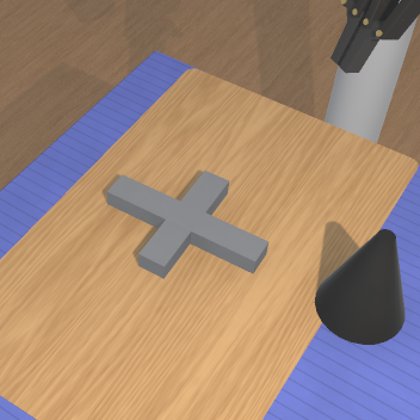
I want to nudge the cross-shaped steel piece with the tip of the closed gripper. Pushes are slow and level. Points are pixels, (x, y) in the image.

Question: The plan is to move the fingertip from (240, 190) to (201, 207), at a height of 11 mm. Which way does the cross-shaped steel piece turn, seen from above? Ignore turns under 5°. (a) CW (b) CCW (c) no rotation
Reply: b
